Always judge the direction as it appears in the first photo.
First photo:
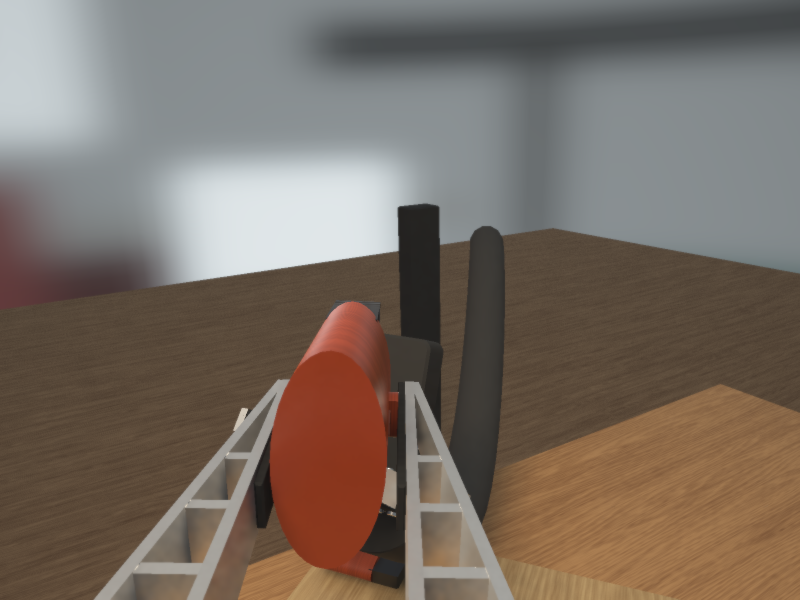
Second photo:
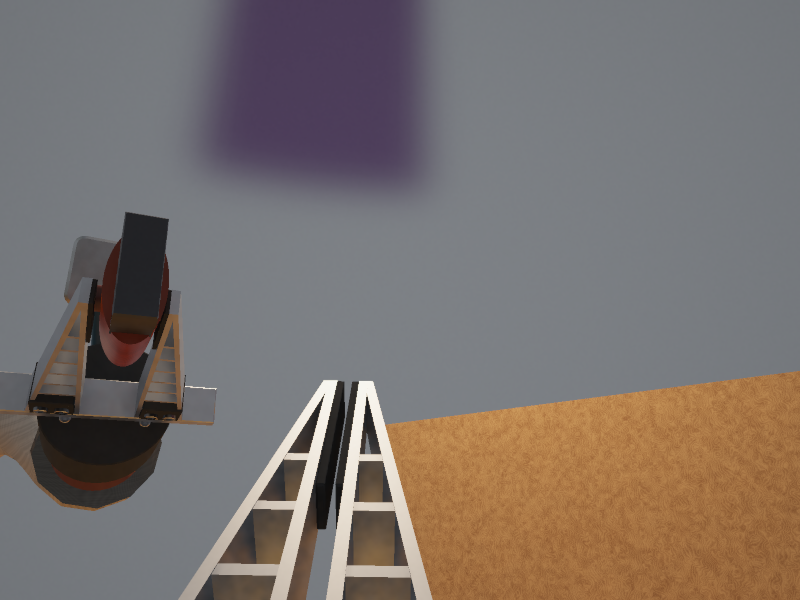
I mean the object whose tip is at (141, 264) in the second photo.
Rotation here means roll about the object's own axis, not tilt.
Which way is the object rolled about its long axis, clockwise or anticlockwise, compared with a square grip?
Clockwise
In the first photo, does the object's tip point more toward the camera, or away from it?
Away
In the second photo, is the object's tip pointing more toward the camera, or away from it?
Toward
